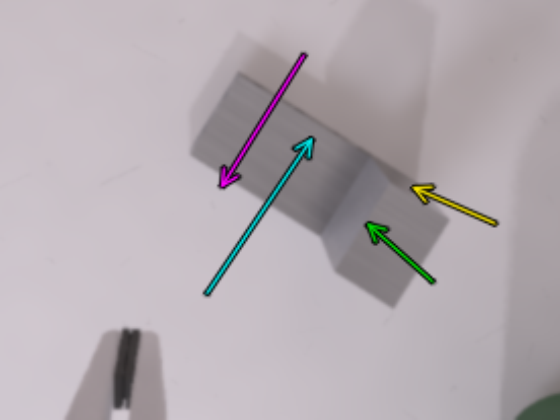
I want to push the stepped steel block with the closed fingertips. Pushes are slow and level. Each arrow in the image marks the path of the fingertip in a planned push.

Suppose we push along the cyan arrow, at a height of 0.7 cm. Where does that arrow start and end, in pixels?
From (206, 293) to (311, 139)

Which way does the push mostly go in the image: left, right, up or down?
up

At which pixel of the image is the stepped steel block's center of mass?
(339, 196)

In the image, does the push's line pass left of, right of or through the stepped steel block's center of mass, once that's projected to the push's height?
Left of it

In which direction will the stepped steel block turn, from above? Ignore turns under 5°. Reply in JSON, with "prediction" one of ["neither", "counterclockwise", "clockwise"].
{"prediction": "clockwise"}
